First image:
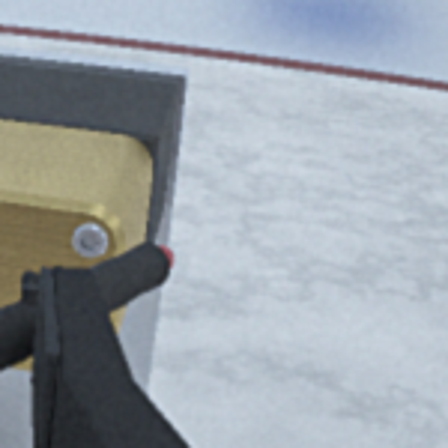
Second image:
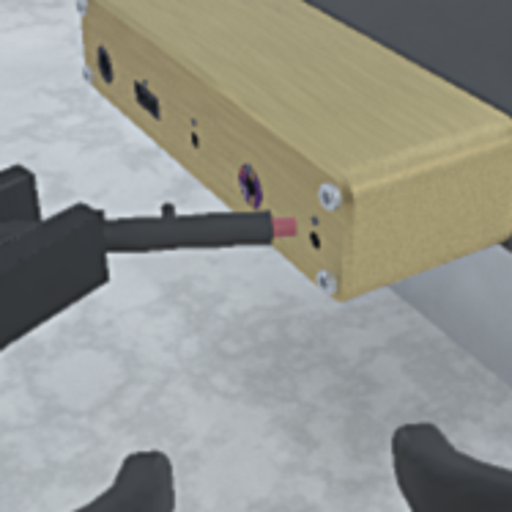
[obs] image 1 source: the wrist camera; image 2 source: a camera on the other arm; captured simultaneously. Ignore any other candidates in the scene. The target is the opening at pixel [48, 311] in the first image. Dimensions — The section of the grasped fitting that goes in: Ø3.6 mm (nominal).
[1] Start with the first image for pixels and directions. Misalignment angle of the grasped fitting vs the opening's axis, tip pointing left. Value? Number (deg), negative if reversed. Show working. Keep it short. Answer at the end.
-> Tip at [163, 257]
30 mm back along its center line: [48, 316]
If it were straight, that would be at [139, 352]
The difference has a component of 97.2 px left
At about 8.84 px/mm, that's 97.2 / 8.84 = 11.0 mm
Its rear end leans asin(11.0 / 30) = 22° that way, so its tip points right
Answer: -22

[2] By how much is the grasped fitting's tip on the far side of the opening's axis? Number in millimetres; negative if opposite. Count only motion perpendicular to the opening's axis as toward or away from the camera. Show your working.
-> The first image: tip at [163, 257], opening at [48, 311]
The second image: tip at [295, 226], opening at [315, 240]
Let g be the gap along the axis, d the offset away from the first image's camera, and s the offset to the right in the first image
s ≈ 13.2 mm
In the first image it looks -13.5 mm out along the axis: 0.44 g + 0.9 d - 0.08 s = -13.5
In the second image it looks 2.6 mm out along the axis: 0.88 g + 0.37 d - 0.3 s = 2.6
Solving: g = 16.7 mm, d = -22.0 mm
Answer: -22.0
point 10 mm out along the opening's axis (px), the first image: [35, 337]
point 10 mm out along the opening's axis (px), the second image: [273, 254]
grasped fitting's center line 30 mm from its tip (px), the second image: [125, 235]
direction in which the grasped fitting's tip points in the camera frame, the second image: [0.99, -0.05, 0.16]
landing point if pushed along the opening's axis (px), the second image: [371, 201]
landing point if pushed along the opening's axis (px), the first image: [173, 219]

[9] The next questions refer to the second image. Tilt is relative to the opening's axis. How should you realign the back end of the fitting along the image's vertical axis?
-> Tilt it down

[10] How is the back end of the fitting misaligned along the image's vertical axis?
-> Tilted up
